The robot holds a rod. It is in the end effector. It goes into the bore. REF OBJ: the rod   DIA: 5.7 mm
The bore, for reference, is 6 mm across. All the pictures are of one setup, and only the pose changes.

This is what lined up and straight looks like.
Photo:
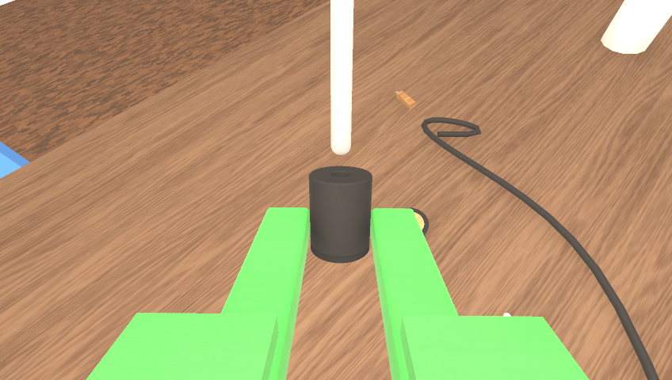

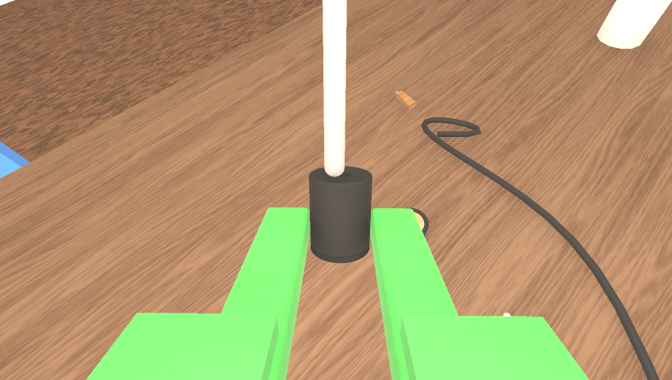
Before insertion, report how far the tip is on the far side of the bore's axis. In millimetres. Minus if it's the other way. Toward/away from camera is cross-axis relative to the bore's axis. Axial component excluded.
-2.9
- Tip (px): (334, 176)

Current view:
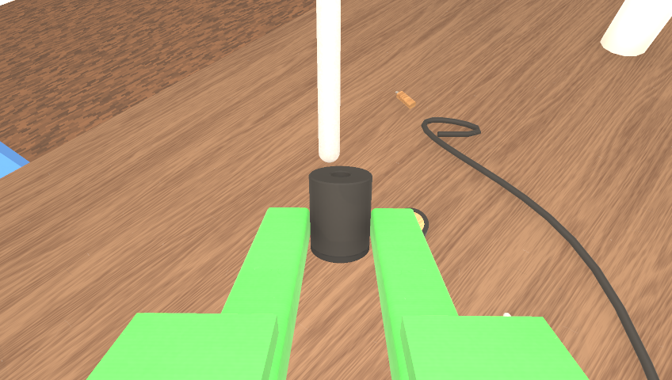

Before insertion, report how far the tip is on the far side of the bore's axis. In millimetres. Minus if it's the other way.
-4.9
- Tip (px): (329, 162)

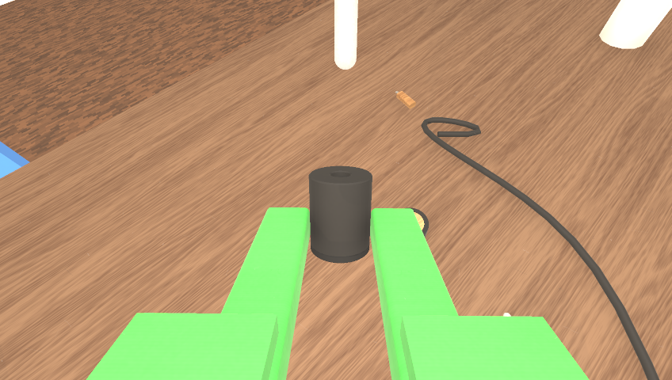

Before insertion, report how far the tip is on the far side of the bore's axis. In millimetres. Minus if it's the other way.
-0.7
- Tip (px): (345, 69)

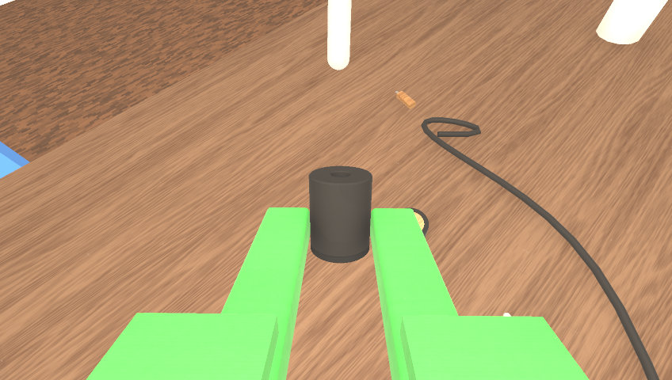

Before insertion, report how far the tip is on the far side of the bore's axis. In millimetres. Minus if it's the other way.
-1.3
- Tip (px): (338, 69)

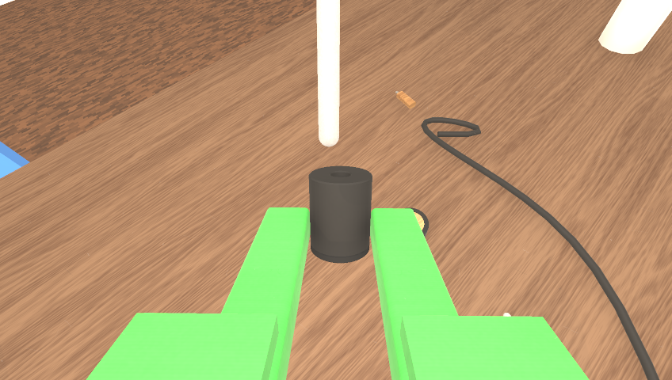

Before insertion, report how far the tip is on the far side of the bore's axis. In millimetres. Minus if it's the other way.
-0.9
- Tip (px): (328, 146)

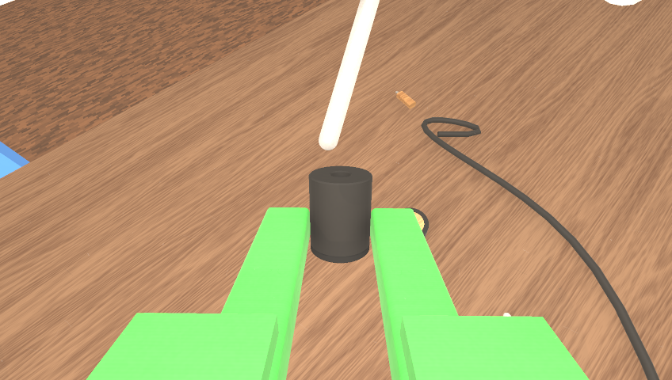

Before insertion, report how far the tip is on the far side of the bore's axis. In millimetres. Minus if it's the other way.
3.3
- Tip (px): (325, 149)

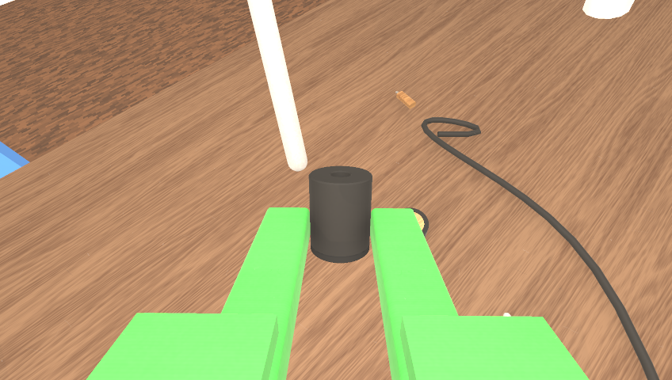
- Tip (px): (299, 170)
